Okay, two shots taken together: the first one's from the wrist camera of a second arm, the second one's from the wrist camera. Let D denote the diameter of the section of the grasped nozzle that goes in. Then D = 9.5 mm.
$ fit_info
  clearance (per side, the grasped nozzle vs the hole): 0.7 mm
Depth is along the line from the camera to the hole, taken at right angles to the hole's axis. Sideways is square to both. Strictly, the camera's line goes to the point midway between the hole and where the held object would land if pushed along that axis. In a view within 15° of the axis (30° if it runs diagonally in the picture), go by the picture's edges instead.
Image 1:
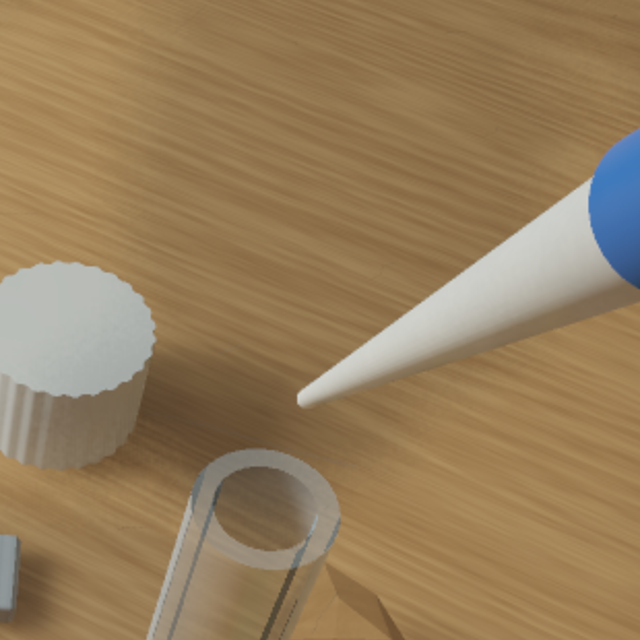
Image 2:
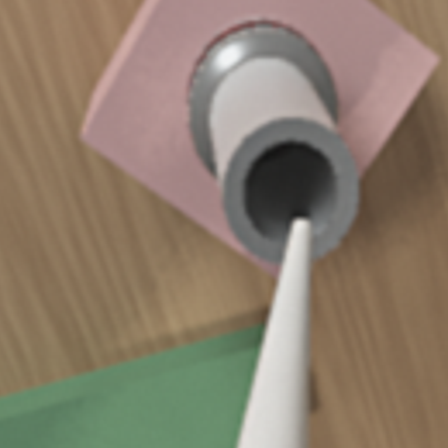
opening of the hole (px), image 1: (265, 508)
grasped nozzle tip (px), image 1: (306, 399)
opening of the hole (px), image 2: (290, 193)
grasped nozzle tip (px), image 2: (302, 228)
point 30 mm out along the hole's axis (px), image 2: (311, 254)
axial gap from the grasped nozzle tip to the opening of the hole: 18 mm
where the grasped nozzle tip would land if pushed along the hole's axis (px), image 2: (290, 193)
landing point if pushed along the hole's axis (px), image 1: (265, 507)

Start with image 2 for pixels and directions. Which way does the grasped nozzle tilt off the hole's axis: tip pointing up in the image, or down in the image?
up

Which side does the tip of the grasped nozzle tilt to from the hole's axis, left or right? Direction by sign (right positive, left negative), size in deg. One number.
8

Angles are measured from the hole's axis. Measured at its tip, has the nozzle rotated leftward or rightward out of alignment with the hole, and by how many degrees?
Rightward, 8°
